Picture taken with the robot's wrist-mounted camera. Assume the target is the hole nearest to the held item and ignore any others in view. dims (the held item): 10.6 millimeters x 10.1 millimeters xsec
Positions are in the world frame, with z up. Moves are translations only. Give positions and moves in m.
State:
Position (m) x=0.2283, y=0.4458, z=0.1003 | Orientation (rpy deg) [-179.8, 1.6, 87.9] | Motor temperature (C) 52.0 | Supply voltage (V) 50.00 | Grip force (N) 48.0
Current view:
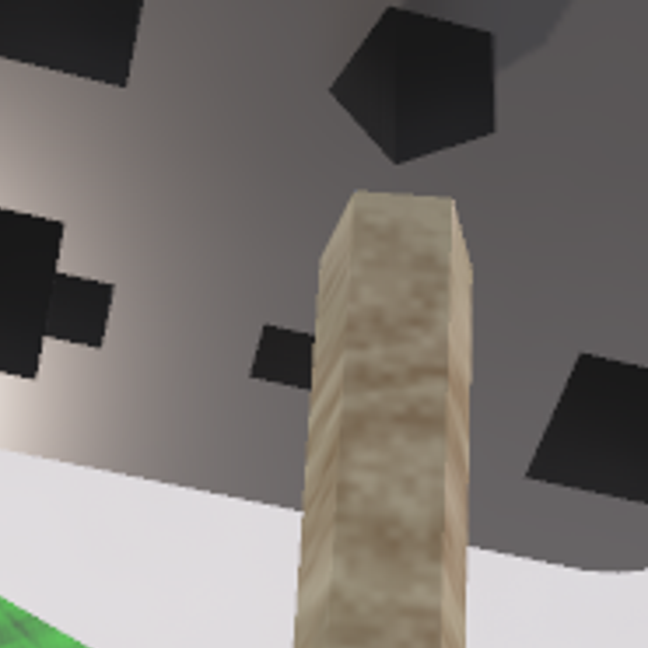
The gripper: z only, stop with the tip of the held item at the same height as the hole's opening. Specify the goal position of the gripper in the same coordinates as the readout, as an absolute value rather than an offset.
x=0.2283, y=0.4458, z=0.0890
